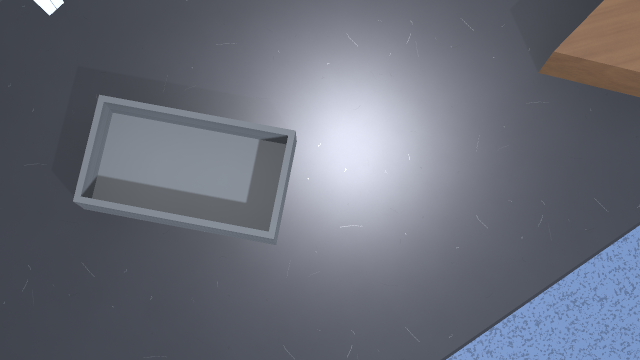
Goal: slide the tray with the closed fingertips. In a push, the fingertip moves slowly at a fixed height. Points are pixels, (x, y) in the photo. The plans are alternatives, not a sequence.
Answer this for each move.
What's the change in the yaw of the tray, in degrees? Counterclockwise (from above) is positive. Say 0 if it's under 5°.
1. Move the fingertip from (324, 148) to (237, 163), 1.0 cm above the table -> 0
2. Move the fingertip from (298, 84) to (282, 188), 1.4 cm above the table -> -25
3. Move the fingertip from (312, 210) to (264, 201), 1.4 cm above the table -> 0
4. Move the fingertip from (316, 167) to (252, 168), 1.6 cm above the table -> 0
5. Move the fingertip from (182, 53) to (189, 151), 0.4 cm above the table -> 0
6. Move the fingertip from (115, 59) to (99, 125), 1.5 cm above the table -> 14
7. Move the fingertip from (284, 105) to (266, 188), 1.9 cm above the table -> -27
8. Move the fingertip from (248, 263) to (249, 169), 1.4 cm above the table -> 32
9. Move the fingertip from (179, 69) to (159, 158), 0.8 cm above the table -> 23
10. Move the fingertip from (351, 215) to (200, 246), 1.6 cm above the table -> -32
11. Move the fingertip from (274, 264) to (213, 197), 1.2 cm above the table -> 19
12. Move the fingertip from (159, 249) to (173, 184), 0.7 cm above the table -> -15
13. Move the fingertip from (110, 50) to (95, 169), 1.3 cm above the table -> 31
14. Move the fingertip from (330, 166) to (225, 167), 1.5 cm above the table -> 0
